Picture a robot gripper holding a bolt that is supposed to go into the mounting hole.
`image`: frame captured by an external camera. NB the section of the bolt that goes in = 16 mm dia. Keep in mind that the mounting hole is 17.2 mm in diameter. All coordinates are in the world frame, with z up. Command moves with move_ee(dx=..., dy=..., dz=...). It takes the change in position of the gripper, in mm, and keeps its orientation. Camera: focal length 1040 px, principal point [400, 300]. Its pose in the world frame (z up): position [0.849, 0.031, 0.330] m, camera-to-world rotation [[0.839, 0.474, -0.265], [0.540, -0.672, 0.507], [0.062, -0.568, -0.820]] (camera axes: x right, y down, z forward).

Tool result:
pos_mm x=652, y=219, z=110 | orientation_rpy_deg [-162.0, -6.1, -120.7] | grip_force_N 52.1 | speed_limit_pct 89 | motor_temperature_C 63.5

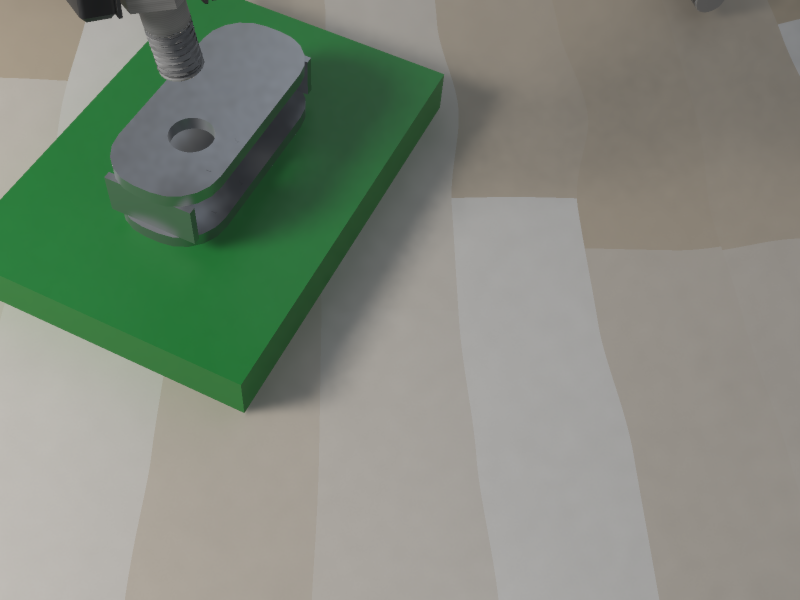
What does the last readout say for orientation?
[-162.0, -6.1, -120.7]
